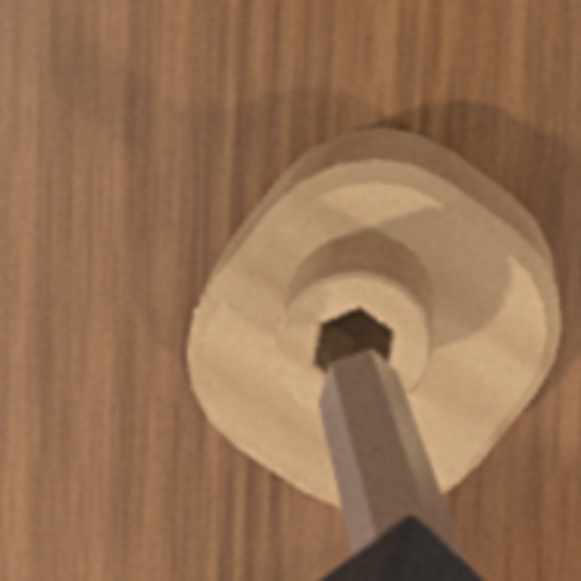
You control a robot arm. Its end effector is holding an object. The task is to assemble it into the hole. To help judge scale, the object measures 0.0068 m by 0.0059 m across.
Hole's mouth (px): (354, 348)
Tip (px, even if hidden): (357, 384)
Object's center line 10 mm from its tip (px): (379, 458)
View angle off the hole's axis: 30°
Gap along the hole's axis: 7 mm
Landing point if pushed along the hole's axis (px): (364, 336)
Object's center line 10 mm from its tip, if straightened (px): (347, 462)
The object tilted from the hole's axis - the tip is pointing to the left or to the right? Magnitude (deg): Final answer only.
14° left
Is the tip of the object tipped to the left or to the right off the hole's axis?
Left
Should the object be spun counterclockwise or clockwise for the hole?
Counterclockwise
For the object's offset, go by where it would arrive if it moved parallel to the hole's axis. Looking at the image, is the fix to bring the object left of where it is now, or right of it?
The fix is to bring it left.
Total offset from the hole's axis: 1 mm
